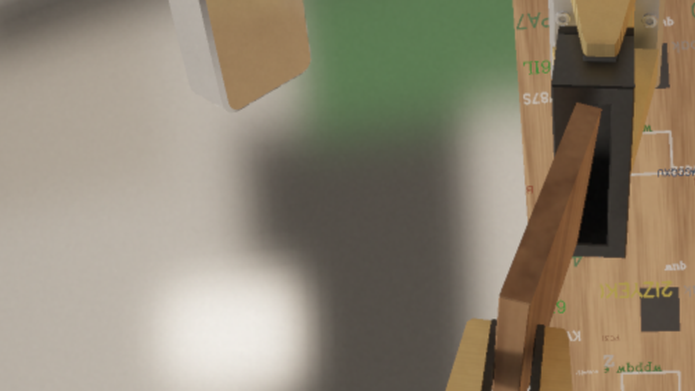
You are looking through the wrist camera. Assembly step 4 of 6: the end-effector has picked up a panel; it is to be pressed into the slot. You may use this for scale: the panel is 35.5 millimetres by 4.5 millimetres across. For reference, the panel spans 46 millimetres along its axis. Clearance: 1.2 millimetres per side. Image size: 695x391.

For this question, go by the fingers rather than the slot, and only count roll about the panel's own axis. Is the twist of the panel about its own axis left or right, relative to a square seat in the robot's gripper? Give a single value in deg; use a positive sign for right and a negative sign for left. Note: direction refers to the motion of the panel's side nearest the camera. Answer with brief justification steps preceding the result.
Across its leading end, its midline runs from (565, 174) to (588, 180)
Square in the fingers, that would run from (565, 174) to (588, 180)
So it's rolled about 0°
Final answer: 0
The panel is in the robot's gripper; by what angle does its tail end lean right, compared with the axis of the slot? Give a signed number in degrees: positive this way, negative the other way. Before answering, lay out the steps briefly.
Leading end at (576, 177)
30 mm back along its center line: (535, 294)
If it were straight, that would be at (567, 297)
The difference has a component of 33.0 px left
At about 6.05 px/mm, that's 33.0 / 6.05 = 5.5 mm
Its tail end leans asin(5.5 / 30) = 11° that way, so its leading end points right
Final answer: -11
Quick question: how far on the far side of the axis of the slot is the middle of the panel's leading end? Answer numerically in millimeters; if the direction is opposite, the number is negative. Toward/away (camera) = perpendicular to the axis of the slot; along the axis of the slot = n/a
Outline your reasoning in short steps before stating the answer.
Leading end at (576, 177), slot at (592, 180)
Gap along the axis ≈ 8.1 mm
Pushed straight in, it lands at (578, 151)
Its miss has a component of 28.1 px toward the camera
Scale that way ≈ 3.78 px/mm
Offset = 28.1 / 3.78 = 7.4 mm
Final answer: -7.4
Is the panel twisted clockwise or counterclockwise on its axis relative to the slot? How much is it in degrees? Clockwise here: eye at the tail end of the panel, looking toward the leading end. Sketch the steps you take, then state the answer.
Across its leading end, its midline runs from (565, 174) to (588, 180)
Matched to the slot, that would run from (565, 176) to (588, 179)
So it's rolled about 8° clockwise
Final answer: Clockwise, 8°
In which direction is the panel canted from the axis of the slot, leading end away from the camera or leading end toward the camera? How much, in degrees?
Toward, 1°
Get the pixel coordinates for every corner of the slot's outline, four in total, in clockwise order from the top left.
(574, 105), (611, 106), (607, 245), (576, 244)
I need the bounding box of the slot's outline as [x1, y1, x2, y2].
[574, 105, 611, 245]
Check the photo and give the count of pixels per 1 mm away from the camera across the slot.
3.7
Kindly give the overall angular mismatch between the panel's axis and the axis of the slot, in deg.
10°
